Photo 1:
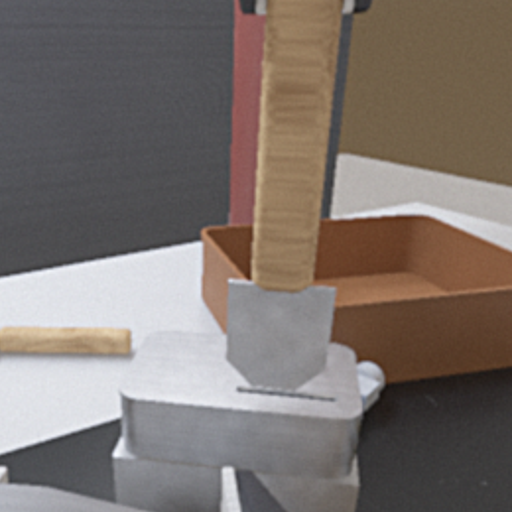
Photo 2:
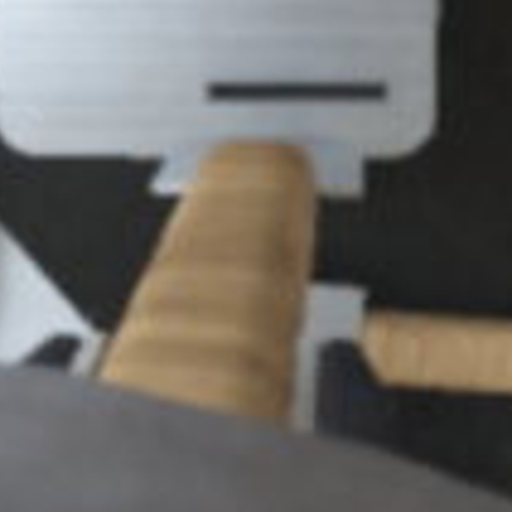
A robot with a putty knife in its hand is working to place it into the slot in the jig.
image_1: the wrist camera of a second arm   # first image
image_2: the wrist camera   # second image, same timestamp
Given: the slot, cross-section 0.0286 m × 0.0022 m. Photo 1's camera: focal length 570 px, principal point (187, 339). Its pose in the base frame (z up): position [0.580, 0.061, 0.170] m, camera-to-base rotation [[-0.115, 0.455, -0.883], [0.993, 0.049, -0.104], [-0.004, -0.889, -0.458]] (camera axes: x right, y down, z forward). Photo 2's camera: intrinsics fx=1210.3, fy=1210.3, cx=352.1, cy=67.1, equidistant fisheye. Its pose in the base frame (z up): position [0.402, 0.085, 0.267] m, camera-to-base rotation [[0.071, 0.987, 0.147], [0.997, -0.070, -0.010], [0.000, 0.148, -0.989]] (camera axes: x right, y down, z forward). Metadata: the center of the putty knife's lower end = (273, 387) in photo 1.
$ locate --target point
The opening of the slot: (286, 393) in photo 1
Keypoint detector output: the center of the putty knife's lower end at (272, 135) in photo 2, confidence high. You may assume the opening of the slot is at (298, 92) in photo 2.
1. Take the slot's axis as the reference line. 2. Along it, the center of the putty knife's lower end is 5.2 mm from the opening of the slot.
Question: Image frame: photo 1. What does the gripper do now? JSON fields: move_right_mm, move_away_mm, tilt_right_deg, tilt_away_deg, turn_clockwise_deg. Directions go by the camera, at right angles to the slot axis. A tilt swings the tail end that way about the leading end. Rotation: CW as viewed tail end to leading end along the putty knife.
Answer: {"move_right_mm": 3.9, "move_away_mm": 5.8, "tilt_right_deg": 0, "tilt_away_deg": 1, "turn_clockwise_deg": -1}
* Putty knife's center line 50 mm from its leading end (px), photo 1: (287, 216)
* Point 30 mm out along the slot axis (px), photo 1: (294, 301)
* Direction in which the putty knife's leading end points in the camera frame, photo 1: [0.00, 0.88, 0.47]
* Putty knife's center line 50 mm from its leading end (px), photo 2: (246, 229)
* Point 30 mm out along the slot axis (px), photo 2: (288, 130)
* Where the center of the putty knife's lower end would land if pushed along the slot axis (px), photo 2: (274, 128)
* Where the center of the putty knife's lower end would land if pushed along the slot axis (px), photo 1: (271, 403)
